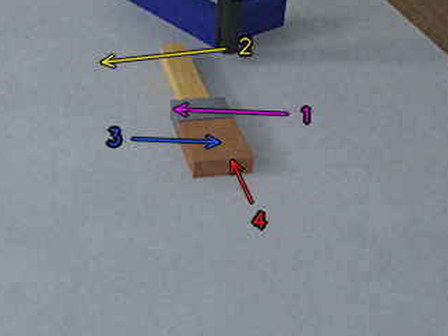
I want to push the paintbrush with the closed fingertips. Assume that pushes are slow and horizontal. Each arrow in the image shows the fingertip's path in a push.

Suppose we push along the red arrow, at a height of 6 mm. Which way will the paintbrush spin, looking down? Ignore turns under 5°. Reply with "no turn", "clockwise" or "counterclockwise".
no turn
